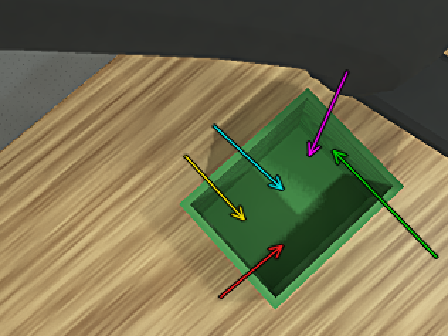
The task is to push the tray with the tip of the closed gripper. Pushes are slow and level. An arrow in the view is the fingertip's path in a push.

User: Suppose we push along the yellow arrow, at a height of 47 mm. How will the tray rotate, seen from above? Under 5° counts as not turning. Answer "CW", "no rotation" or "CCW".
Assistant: CCW
